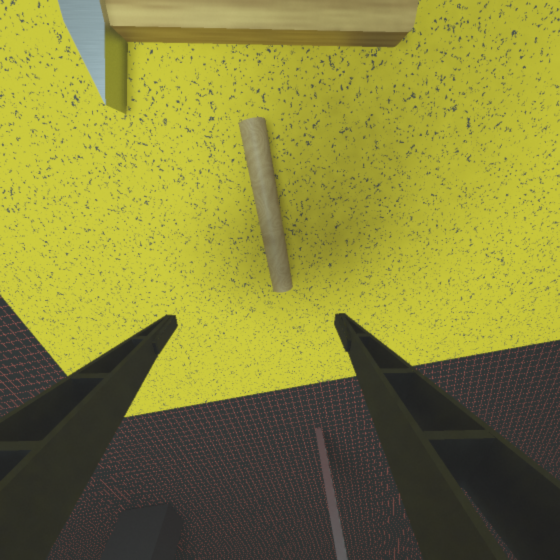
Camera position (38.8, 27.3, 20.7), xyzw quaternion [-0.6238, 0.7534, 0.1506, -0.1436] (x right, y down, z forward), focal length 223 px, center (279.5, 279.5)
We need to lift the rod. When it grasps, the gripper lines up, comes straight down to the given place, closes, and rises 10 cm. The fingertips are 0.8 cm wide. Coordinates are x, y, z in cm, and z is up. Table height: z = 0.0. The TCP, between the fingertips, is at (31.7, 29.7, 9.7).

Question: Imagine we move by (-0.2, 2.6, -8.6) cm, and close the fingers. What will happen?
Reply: A finger hits the rod on the way in.

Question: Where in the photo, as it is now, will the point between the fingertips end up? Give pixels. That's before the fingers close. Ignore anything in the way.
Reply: (236, 274)

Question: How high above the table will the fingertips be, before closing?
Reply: 1.1 cm

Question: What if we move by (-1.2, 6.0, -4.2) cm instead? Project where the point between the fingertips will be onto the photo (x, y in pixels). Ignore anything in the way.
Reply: (189, 314)

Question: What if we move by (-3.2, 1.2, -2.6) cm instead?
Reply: (252, 337)
